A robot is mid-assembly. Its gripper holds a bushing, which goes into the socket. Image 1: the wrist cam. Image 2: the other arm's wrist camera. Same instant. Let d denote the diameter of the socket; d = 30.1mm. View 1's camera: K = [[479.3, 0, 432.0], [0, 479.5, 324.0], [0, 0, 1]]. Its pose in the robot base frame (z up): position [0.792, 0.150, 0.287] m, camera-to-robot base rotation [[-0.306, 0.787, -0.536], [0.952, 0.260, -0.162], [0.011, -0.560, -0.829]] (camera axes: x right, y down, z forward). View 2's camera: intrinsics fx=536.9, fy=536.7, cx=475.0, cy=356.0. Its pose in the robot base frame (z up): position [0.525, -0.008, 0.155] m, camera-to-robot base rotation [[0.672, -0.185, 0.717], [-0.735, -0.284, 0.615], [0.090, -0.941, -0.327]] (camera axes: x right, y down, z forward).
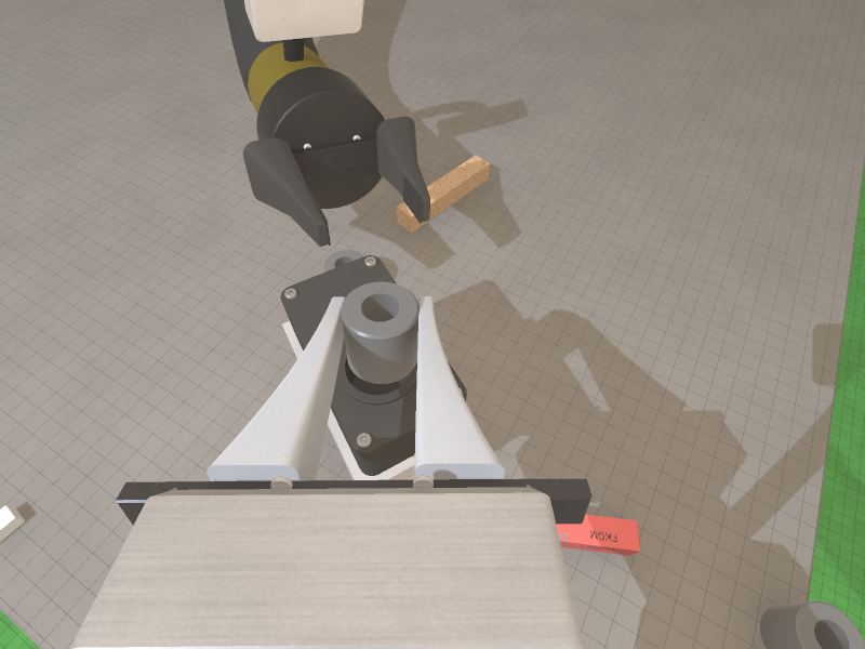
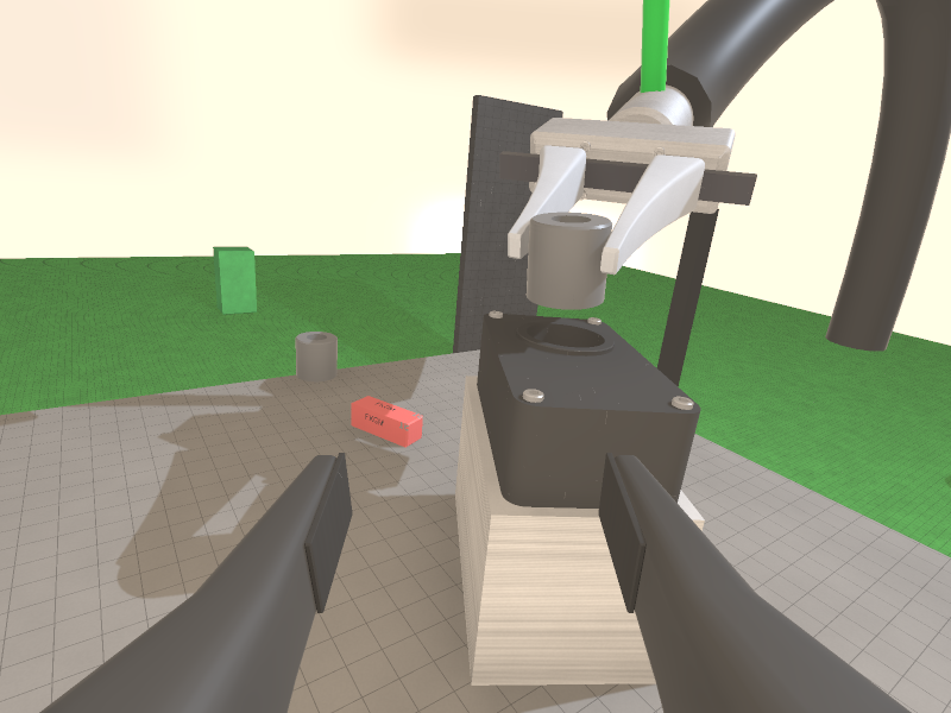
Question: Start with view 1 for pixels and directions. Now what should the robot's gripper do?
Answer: Swing the bushing's top 3 degrees left and 7 degrees closer to the camera, pivoting on its leading end. Shift the bushing 2 mm left and 4 mm farther from the camera. Then slide it straight in.
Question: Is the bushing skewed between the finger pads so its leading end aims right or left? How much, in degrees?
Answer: Left, 3 degrees
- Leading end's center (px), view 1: [382, 355]
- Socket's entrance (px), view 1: [378, 364]
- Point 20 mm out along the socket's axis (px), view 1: [374, 340]
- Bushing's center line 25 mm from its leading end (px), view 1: [380, 315]
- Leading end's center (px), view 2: [564, 296]
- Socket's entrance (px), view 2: [565, 334]
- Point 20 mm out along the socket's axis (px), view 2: [572, 283]
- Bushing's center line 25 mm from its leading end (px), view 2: [570, 231]
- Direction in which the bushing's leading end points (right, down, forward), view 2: [-0.01, 0.91, 0.42]
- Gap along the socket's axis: 14 mm
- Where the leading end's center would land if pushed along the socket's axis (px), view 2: [559, 331]
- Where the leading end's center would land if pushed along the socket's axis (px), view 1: [385, 370]
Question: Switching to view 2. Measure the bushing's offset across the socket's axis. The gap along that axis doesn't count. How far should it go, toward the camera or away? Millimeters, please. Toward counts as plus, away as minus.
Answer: +4 mm
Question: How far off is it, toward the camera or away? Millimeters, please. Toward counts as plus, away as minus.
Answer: -4 mm
